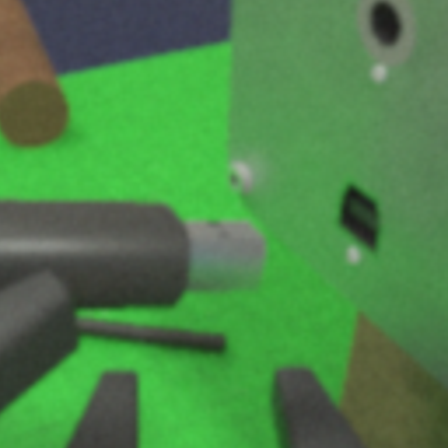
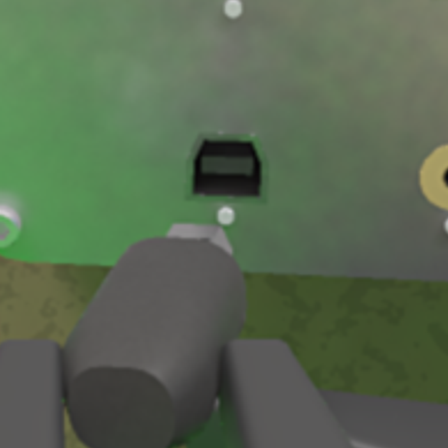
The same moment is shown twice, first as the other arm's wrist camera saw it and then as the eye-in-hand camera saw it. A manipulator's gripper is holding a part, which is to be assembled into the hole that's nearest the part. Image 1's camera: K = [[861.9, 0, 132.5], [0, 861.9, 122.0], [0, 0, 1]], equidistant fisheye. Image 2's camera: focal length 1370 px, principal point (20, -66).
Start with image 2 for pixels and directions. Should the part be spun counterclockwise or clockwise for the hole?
Clockwise

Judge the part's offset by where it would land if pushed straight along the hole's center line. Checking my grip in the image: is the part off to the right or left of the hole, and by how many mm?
Left, 3.9 mm

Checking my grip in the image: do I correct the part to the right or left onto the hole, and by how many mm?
Right, 3.9 mm

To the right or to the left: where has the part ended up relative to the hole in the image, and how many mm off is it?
To the left, 3.9 mm

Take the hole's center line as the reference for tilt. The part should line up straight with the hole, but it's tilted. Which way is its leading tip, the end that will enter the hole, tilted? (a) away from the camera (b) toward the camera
a

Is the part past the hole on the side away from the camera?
Yes

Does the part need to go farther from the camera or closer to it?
Closer to the camera, by 2.9 mm.

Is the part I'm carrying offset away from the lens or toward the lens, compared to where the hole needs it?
It's offset away from the lens.

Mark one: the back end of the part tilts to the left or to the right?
left

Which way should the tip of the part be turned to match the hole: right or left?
Left
